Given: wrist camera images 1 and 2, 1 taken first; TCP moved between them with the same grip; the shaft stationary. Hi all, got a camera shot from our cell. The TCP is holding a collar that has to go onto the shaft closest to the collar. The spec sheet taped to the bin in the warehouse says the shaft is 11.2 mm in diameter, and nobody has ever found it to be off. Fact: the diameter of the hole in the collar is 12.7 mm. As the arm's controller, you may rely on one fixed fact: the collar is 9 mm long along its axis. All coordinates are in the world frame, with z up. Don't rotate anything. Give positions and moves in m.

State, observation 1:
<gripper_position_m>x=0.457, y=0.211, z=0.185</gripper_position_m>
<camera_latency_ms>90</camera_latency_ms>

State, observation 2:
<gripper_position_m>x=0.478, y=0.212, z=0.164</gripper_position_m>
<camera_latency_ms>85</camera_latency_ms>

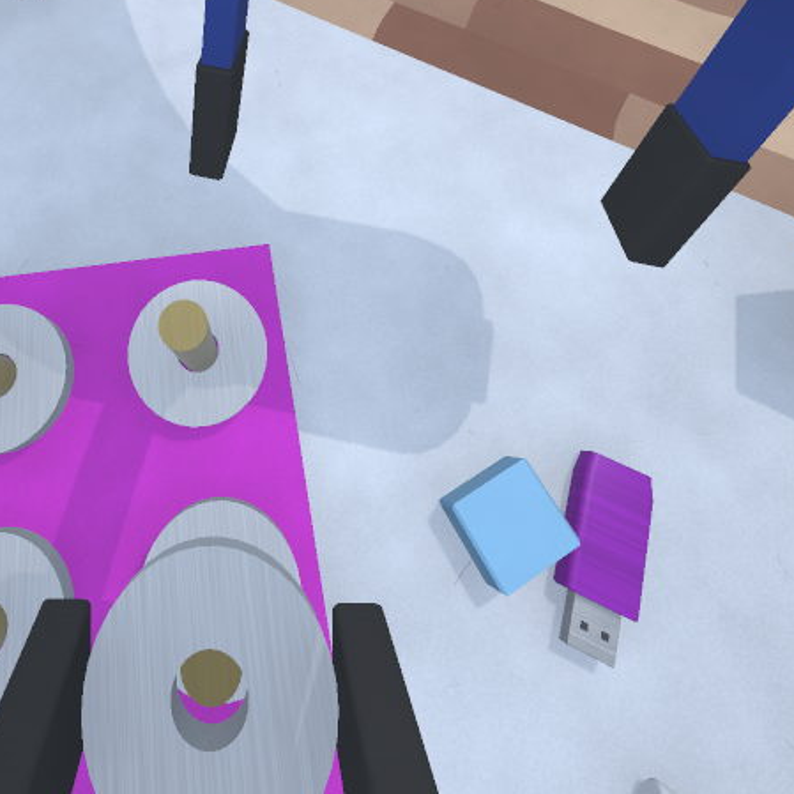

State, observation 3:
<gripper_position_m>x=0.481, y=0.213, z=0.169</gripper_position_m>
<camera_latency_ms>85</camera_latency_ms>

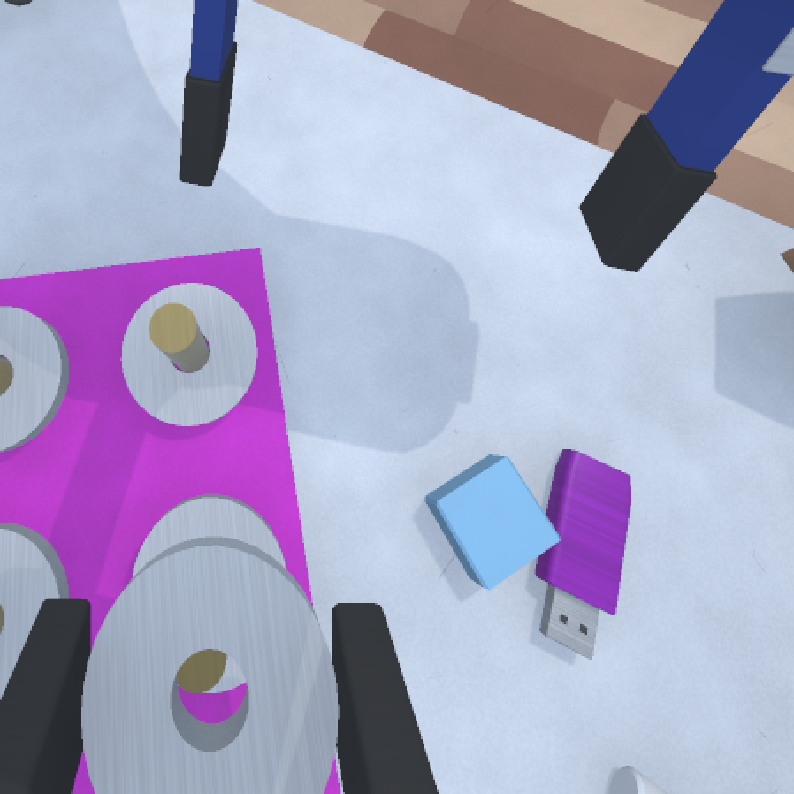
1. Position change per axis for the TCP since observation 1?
x=0.024, y=0.002, z=-0.016
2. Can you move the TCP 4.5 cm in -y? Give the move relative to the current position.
x=0.000, y=-0.045, z=0.000
